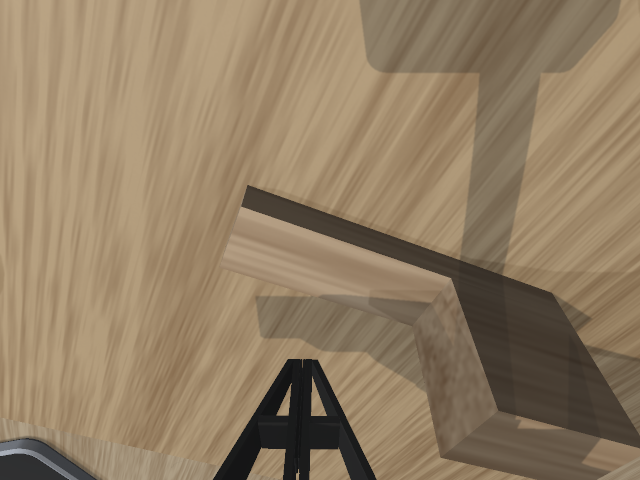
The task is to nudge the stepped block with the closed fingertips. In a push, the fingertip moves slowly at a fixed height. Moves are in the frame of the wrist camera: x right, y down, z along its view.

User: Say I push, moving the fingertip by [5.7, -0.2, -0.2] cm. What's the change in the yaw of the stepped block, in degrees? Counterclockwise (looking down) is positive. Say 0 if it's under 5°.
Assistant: -14

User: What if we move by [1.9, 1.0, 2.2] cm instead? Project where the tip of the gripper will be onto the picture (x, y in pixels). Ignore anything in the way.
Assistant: [363, 377]

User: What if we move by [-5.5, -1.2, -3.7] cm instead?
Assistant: [0, 362]
